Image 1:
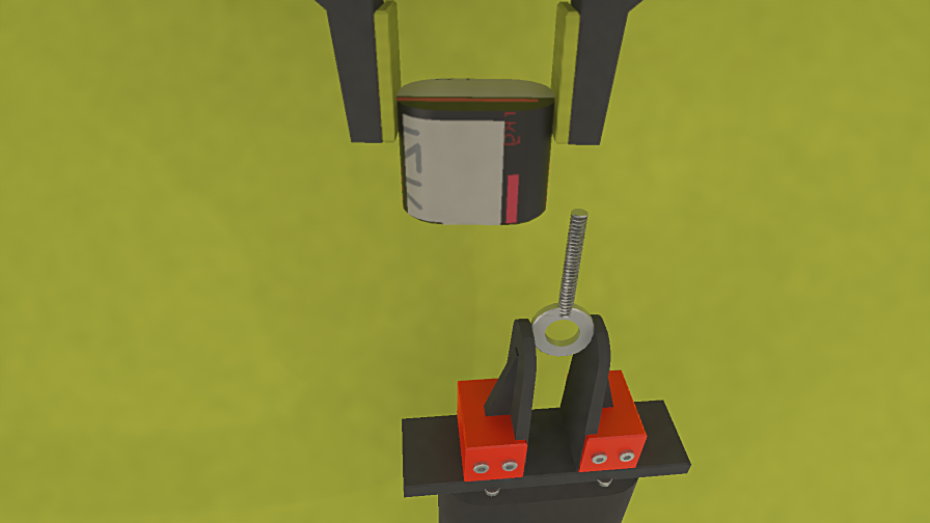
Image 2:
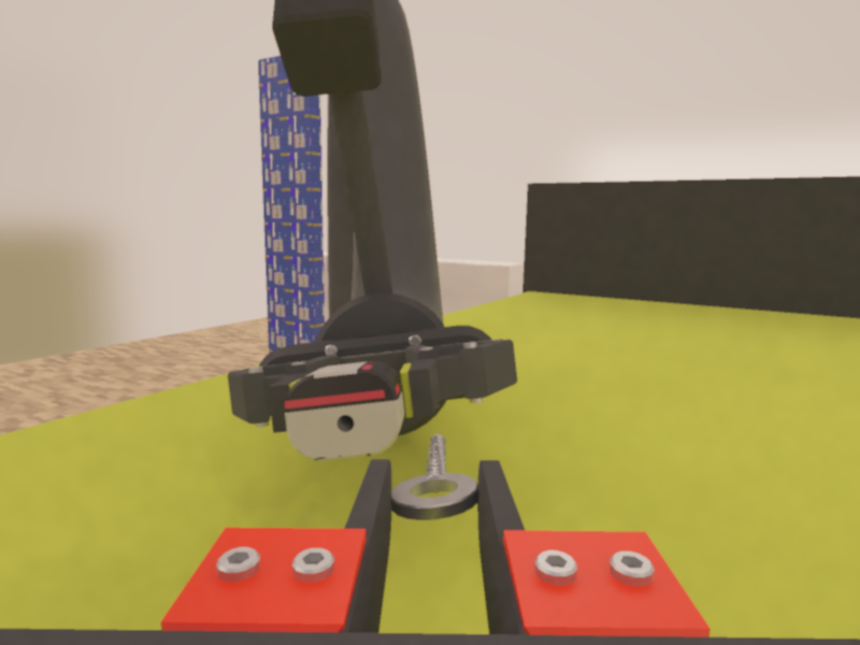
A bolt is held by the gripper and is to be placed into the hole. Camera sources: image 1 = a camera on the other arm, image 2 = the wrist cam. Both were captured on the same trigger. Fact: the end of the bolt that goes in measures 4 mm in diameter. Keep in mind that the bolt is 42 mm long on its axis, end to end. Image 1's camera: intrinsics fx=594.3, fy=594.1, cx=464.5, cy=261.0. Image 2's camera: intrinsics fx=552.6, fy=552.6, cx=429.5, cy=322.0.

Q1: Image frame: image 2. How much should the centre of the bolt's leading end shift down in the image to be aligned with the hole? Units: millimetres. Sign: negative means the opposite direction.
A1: -3.1

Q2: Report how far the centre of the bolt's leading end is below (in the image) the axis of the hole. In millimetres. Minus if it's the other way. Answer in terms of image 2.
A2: 3.1

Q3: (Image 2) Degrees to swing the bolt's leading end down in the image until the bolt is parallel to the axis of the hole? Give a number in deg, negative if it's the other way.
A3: 2

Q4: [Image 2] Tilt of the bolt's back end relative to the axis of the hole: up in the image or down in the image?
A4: down

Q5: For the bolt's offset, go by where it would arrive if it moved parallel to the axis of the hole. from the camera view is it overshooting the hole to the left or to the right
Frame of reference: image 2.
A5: to the right

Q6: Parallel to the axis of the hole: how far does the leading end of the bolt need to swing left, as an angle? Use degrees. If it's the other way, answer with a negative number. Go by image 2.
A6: 1

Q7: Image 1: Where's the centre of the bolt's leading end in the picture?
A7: (579, 212)

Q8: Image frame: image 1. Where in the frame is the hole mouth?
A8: (477, 197)

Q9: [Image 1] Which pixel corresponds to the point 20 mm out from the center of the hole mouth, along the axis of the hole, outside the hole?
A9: (476, 277)

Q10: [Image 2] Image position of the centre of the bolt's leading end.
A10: (437, 441)

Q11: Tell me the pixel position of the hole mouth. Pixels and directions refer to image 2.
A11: (345, 423)

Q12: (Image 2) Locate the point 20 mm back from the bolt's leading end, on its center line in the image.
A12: (436, 468)

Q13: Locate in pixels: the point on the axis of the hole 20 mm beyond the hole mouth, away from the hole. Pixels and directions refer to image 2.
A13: (330, 442)

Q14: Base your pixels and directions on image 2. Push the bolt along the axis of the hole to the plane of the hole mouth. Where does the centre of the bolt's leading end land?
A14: (437, 436)

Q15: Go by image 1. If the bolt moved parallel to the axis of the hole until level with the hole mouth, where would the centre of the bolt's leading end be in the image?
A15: (582, 187)

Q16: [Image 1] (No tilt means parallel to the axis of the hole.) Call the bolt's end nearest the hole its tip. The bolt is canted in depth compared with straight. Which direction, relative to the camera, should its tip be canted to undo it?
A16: Away from the camera

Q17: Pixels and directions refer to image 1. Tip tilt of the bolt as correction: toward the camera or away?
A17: As correction, the tip should be tilted 2° away from the camera.
